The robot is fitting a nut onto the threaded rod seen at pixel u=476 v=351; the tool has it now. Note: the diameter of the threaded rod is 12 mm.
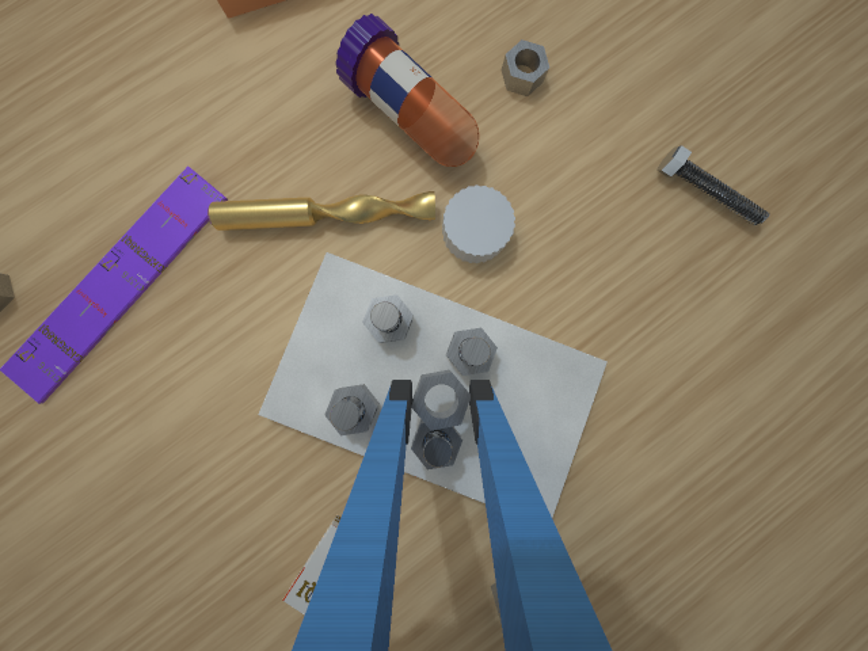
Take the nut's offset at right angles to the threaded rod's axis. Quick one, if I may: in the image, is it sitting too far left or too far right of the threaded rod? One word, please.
left
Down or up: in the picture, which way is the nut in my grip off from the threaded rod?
down
